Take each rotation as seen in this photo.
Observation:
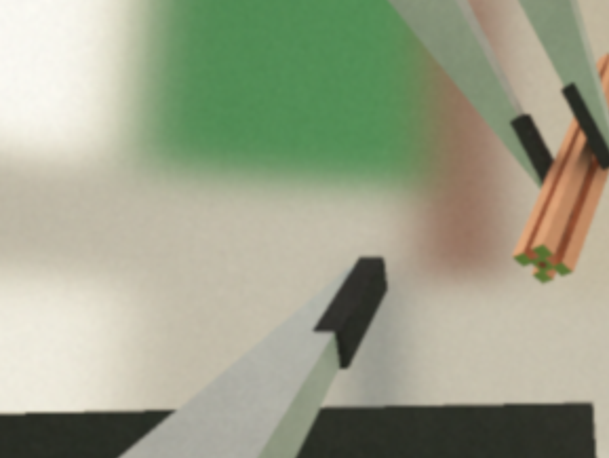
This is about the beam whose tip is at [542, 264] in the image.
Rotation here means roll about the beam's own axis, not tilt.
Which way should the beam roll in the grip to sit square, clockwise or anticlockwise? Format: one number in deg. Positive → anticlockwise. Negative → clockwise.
-6
